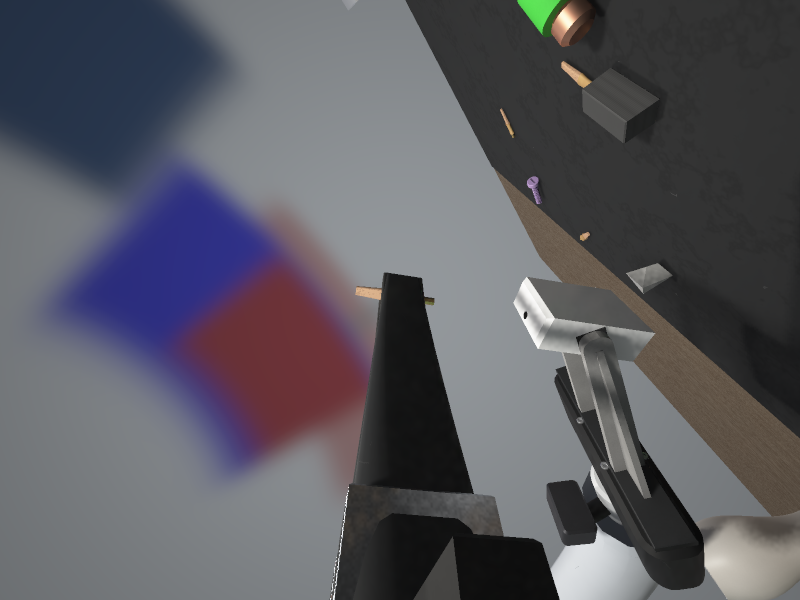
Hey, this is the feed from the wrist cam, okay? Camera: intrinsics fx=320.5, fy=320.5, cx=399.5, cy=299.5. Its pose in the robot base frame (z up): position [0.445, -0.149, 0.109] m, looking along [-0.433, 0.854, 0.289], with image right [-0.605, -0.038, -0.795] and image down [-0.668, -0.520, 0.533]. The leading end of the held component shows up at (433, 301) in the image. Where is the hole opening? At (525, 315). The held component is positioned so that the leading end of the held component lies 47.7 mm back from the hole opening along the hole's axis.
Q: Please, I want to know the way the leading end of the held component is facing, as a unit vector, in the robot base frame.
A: [-0.73, -0.03, -0.68]
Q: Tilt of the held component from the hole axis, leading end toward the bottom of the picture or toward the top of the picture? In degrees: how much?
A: 0°
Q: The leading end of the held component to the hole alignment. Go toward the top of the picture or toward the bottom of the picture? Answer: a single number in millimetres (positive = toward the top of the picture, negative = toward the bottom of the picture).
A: 0.0
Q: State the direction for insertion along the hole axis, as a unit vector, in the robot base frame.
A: [-0.73, -0.03, -0.68]
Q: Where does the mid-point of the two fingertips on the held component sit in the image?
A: (399, 290)
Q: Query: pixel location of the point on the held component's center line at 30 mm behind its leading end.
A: (373, 292)
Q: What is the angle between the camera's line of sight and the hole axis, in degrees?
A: 63°
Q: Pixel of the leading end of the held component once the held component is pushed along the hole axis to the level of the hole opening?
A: (525, 315)
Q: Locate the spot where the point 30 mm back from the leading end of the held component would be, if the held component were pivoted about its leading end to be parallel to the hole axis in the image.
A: (373, 292)
